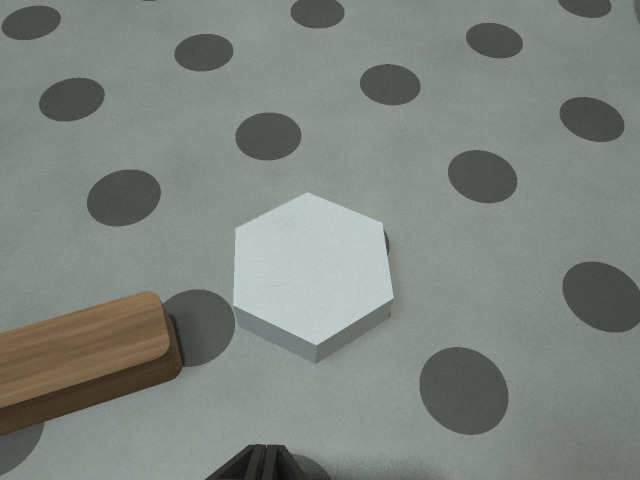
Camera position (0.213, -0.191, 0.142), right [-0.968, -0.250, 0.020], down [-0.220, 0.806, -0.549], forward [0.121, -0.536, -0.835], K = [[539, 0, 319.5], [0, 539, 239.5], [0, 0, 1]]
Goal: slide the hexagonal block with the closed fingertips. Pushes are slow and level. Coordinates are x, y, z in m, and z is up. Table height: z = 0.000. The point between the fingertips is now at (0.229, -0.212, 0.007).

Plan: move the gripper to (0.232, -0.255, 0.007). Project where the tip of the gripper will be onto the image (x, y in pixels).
(300, 304)

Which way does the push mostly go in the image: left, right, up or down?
up

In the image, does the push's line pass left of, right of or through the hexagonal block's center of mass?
Through it

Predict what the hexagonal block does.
It slides along with almost no turn.

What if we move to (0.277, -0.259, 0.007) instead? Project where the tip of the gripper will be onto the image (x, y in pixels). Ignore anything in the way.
(157, 256)
